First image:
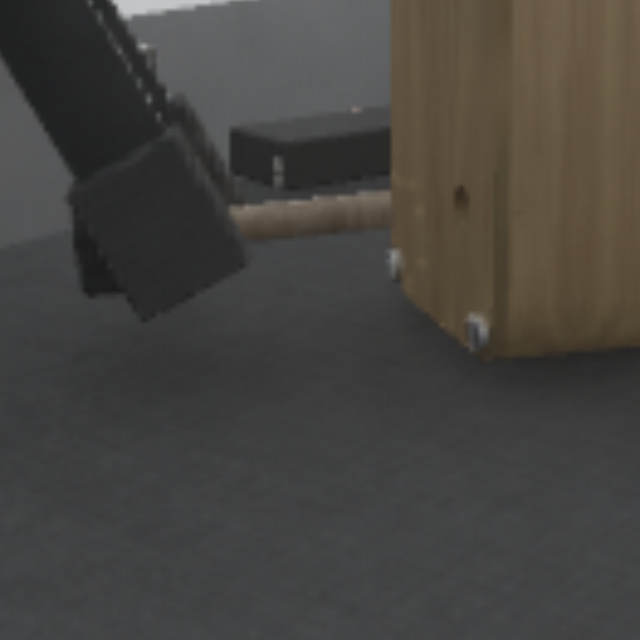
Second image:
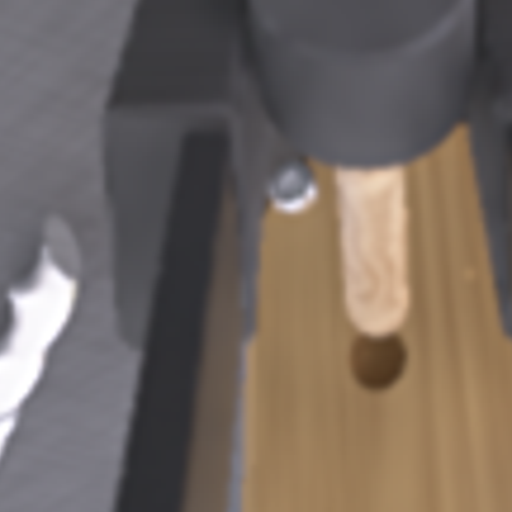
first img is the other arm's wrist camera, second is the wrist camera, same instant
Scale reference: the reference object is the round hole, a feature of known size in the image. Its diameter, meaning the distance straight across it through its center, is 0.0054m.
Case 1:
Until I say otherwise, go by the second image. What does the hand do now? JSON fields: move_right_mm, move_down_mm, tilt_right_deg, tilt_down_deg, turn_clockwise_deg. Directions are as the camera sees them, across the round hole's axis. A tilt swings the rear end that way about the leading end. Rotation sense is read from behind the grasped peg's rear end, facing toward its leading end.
{"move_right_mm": -2.5, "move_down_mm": 0.7, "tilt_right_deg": -14, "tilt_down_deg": 5, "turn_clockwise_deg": 0}

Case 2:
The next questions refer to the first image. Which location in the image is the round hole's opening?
(461, 204)

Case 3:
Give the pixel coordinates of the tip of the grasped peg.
(390, 209)

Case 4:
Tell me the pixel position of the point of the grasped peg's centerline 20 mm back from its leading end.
(247, 224)

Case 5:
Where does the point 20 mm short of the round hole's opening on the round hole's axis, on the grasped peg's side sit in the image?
(323, 214)

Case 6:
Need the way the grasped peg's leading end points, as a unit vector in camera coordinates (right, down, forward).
[0.99, -0.11, -0.04]

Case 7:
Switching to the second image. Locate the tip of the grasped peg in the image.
(376, 302)

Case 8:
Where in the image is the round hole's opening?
(377, 357)

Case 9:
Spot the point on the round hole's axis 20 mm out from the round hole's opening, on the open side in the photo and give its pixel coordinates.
(313, 261)

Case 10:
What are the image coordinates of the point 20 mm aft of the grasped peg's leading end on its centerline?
(369, 165)

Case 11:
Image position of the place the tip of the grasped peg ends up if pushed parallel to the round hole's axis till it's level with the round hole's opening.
(404, 345)

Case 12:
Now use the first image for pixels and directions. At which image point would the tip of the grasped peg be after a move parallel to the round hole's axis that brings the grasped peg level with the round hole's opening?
(455, 204)

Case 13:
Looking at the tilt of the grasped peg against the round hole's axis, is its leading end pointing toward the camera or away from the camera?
toward

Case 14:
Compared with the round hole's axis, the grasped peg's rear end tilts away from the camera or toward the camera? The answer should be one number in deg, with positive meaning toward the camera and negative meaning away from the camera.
-15
